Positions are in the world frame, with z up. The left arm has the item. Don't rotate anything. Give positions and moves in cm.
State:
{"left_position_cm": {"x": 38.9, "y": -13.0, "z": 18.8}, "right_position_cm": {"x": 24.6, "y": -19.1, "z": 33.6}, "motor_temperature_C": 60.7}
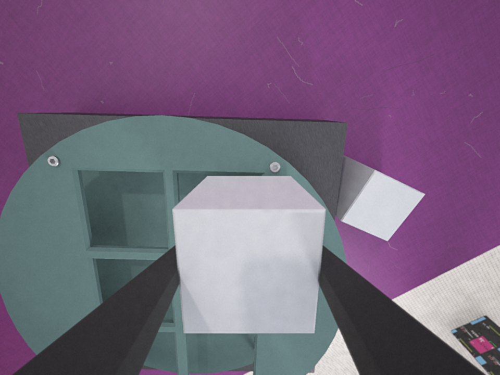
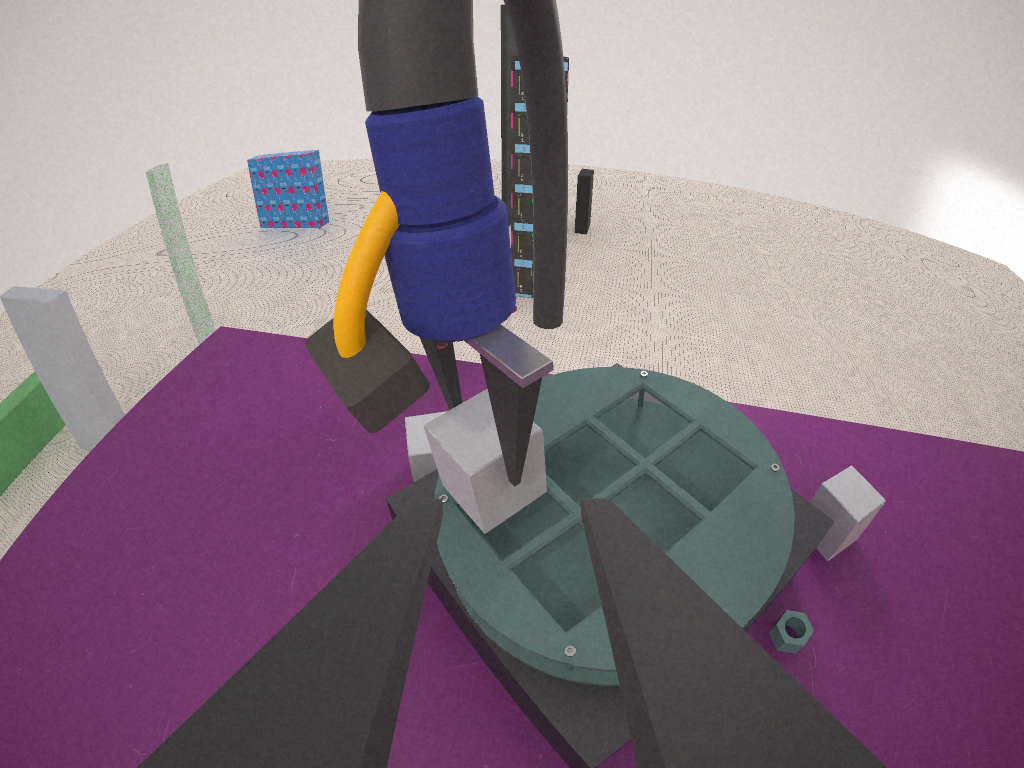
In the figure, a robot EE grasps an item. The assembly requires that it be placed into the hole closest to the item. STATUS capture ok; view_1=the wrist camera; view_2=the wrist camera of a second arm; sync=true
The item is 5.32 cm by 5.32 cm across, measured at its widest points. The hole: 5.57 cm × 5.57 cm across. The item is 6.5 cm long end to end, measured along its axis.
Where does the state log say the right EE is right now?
{"x": 24.6, "y": -19.1, "z": 33.6}
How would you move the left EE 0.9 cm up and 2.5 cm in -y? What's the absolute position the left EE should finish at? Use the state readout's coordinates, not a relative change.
{"x": 38.9, "y": -15.5, "z": 19.7}
